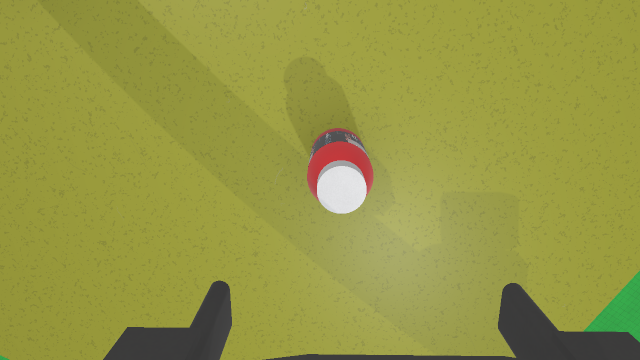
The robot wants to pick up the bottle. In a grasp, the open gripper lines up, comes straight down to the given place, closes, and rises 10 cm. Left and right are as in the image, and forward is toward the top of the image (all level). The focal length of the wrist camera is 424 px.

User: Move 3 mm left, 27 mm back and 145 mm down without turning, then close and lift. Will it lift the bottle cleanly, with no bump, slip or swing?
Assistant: No
